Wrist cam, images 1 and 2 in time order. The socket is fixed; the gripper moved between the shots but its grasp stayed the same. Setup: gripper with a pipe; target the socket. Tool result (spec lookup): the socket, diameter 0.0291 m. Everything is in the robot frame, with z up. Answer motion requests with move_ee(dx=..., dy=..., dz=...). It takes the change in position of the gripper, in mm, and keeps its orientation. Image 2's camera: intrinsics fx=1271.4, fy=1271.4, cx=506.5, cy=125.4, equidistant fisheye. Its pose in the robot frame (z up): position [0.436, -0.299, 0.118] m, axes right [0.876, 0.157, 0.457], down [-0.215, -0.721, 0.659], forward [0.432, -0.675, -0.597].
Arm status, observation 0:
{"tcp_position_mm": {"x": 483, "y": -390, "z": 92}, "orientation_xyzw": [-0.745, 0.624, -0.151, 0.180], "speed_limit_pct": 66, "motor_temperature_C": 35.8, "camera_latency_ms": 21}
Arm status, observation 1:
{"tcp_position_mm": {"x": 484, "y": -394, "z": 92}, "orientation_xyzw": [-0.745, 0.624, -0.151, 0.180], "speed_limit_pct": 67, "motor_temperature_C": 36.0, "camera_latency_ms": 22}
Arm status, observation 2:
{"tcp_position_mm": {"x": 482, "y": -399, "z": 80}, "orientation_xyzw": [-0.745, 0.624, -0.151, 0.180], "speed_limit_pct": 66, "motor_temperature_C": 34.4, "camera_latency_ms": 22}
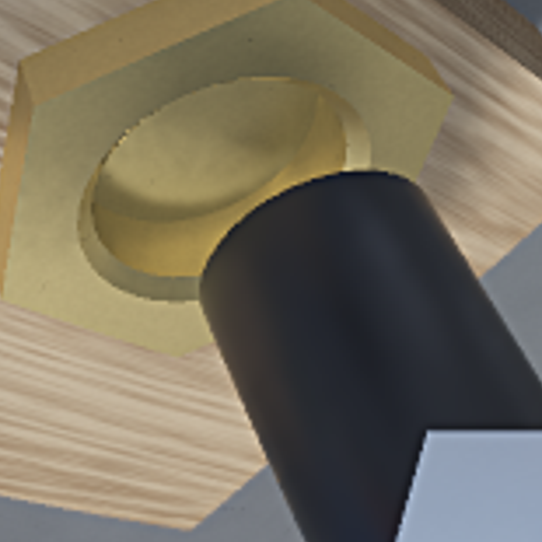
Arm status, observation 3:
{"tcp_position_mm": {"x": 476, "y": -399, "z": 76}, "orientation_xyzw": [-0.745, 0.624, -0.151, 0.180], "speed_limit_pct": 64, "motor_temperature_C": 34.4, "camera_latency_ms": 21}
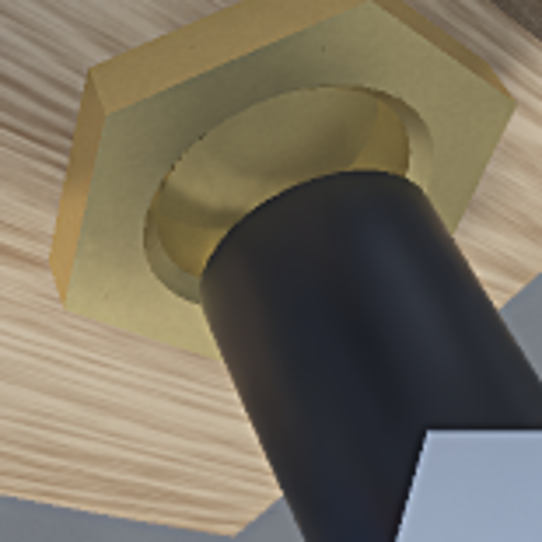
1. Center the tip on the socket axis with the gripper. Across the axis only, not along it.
move_ee(dx=0, dy=1, dz=0)
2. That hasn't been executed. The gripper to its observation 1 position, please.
move_ee(dx=8, dy=5, dz=16)
